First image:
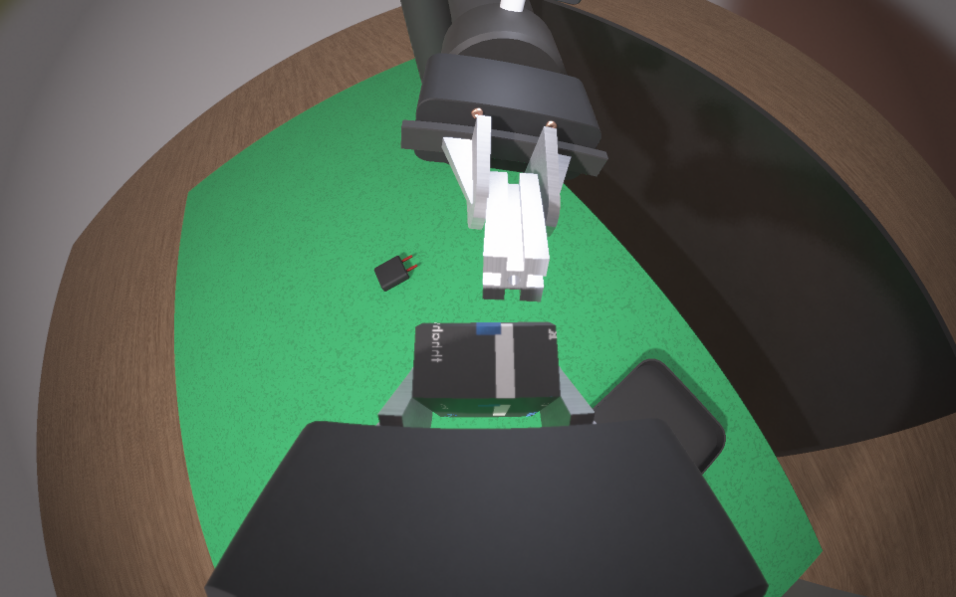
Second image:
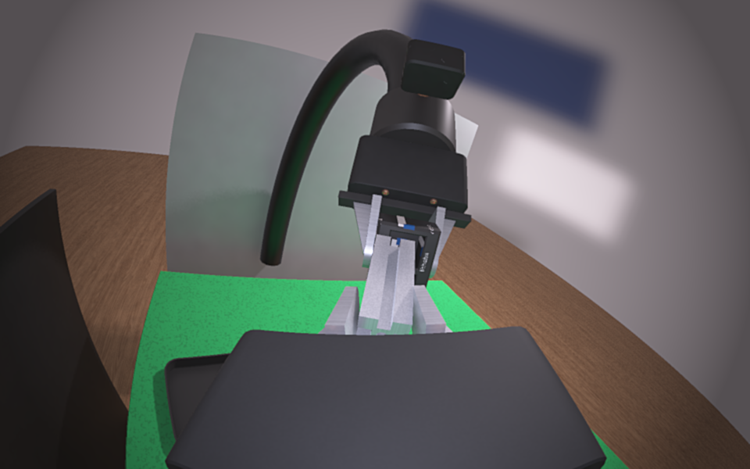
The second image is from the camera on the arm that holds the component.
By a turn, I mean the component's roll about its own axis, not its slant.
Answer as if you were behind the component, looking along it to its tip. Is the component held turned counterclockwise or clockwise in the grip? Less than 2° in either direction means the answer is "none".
Clockwise
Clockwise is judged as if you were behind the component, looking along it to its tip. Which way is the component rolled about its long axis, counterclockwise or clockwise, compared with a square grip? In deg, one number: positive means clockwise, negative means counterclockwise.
+9.4
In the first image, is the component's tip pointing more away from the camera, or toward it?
Toward
